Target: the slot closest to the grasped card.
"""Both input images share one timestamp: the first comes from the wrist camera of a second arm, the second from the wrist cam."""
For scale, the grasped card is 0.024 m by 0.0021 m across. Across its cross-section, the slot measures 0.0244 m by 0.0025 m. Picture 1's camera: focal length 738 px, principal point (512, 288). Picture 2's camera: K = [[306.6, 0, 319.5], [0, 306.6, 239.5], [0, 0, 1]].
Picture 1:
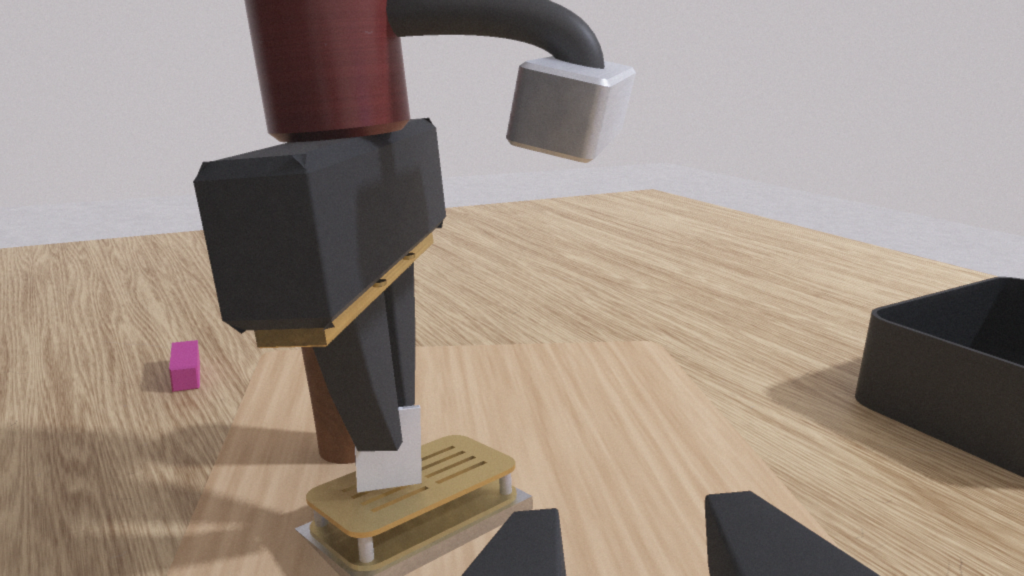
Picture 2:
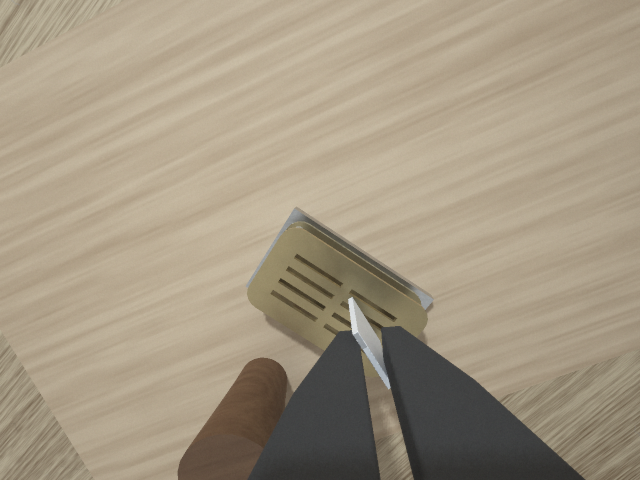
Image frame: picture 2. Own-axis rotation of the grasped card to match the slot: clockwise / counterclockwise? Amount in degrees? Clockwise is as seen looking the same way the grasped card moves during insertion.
25° counterclockwise

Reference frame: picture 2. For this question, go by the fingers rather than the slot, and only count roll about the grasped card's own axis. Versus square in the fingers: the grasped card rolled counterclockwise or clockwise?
counterclockwise

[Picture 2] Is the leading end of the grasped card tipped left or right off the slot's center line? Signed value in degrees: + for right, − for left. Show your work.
Leading end at (364, 320)
30 mm back along its center line: (372, 357)
If it were straight, that would be at (367, 364)
The difference has a component of 5.5 px right
At about 2.9 px/mm, that's 5.5 / 2.9 = 1.9 mm
Its back end leans asin(1.9 / 30) = 4° that way, so its leading end points left
=> -4

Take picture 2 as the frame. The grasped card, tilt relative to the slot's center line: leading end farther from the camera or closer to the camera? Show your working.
If it were straight, the grasped card would be seen about 30° from end-on
It's seen about 25° from end-on
Its back end leans 30 - 25 = 5° closer to the camera, so its leading end points farther from the camera
=> farther
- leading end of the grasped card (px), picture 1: (389, 486)
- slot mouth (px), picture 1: (390, 492)
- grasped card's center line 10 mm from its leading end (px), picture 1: (388, 463)
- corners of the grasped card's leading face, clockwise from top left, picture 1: (356, 489), (420, 480), (421, 483), (357, 492)
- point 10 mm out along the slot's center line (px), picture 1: (387, 468)
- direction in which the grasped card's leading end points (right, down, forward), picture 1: [-0.02, 0.95, 0.30]
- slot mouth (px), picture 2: (363, 317)
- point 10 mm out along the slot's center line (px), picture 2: (364, 329)
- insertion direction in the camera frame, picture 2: [0.10, -0.26, 0.96]
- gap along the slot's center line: 2.4 mm
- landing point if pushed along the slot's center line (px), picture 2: (364, 317)
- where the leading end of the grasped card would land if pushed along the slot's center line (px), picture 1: (390, 492)

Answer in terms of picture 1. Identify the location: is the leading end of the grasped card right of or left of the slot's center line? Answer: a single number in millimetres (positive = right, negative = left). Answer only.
0.0
